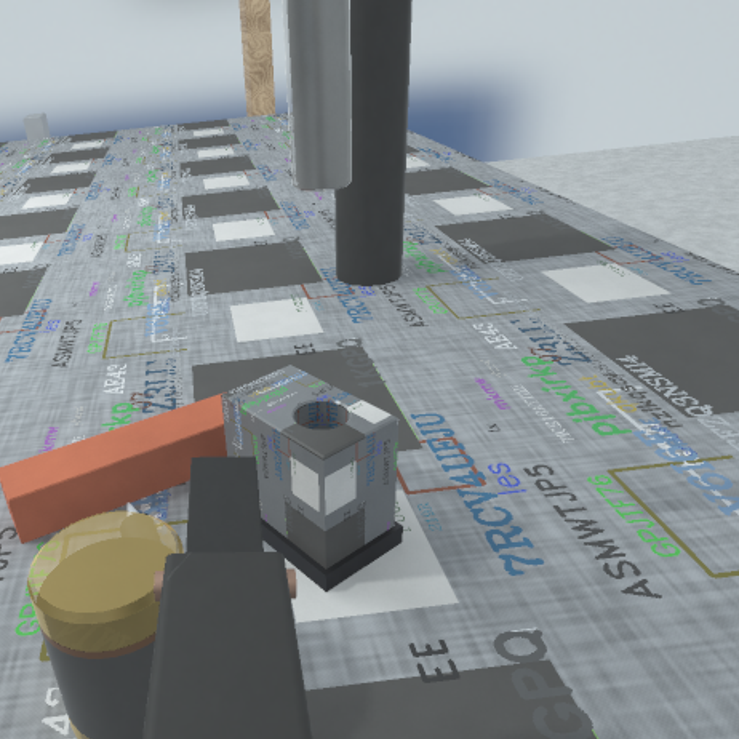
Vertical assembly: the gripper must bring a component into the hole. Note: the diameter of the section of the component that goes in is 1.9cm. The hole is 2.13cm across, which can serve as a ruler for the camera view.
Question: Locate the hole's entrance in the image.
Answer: [321, 413]
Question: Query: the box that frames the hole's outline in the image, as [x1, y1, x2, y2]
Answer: [293, 399, 349, 428]
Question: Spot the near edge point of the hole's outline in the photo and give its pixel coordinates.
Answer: [321, 428]
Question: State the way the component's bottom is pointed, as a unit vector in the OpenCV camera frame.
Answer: [0.10, 0.86, 0.50]
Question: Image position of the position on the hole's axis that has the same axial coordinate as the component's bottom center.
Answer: [315, 184]
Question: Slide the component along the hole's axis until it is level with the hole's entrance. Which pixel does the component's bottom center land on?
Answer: [326, 414]
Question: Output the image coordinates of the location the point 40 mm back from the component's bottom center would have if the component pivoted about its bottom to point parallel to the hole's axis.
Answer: [319, 45]
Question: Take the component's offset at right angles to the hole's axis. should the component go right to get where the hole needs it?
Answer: no
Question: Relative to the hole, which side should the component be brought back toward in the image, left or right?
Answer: Left
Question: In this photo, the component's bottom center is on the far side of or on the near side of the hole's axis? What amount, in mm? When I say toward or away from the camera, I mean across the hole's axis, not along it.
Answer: Near side, 1 mm
